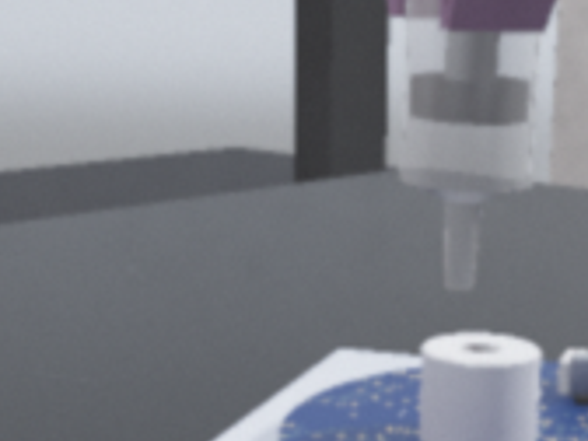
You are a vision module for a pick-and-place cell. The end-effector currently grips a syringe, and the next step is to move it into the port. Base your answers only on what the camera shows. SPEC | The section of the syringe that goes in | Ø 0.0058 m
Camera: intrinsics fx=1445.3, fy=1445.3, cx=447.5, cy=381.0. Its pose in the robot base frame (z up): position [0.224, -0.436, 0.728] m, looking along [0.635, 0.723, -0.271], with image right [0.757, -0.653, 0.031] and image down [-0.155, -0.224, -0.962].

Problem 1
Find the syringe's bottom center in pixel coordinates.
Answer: (458, 286)
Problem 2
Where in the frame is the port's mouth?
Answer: (481, 348)
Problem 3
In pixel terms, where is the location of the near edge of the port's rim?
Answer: (481, 353)
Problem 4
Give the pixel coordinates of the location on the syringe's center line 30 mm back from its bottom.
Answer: (469, 101)
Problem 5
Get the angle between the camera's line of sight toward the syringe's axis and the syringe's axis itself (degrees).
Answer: 76 degrees
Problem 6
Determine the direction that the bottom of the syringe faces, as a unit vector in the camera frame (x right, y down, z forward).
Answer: [-0.05, 0.95, 0.30]
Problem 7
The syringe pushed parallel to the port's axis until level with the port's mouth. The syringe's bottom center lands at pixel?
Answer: (456, 343)
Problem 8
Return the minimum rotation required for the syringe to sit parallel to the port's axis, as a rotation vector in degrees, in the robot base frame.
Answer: [-2, 0, 0]
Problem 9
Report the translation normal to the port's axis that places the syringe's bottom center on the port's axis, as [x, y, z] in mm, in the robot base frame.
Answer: [1.4, -4.4, 0.0]
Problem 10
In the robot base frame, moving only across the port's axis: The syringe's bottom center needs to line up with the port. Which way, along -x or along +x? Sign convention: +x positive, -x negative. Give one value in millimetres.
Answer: +1.4
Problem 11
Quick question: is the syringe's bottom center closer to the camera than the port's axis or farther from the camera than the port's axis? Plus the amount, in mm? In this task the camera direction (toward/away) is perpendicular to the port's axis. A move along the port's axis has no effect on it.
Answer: Can't tell exactly from this view: somewhere between 6.0 mm closer and 4.0 mm farther. A closer look or another angle would help.
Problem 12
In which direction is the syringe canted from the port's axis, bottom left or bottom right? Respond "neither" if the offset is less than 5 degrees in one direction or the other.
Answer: neither
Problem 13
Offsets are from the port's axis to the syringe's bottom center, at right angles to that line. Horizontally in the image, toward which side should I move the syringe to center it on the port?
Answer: The right.
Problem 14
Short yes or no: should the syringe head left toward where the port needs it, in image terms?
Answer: No
